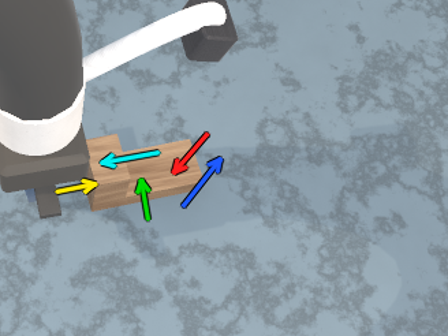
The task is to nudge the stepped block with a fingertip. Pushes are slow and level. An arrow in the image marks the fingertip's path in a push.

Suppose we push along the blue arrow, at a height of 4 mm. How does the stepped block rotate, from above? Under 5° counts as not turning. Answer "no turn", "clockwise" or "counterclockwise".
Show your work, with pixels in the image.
The push goes from (183, 205) to (220, 159).
In the image, it goes mostly up.
The center of mass is at (127, 172). Projected to the push's height, it's at (125, 179).
The push's line passes right of the center of mass.
Pushing up, right of the center of mass, turns it counterclockwise.
Answer: counterclockwise
